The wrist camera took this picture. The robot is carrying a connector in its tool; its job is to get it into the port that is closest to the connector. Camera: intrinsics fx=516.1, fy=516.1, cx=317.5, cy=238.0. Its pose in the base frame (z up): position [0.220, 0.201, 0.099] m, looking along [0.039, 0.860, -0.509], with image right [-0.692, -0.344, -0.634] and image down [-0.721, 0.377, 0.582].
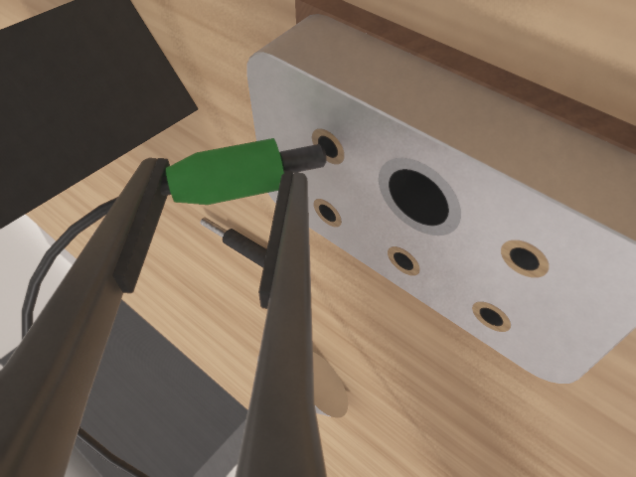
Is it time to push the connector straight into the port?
No. Tilt the connector's tail end 29.5° down in the image and 19.5° closer to the camera, pivoting on its leading end. Move the connector 0.9 mm up in the image. Then push it straight in.

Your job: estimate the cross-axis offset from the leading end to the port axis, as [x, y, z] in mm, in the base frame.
[0.9, 0.0, 0.0]

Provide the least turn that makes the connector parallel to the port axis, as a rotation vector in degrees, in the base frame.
[13, -32, 3]

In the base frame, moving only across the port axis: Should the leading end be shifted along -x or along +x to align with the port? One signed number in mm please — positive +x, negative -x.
+0.9

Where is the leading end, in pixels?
(324, 154)

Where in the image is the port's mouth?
(327, 146)

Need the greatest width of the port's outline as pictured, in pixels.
26 px

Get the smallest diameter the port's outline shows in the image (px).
15 px

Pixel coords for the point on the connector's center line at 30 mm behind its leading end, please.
(196, 180)

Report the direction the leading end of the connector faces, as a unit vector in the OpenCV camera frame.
[0.96, -0.22, 0.16]

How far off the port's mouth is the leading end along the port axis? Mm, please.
2.4 mm

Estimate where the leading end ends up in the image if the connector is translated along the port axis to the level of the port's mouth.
(330, 149)

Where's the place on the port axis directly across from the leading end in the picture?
(321, 152)
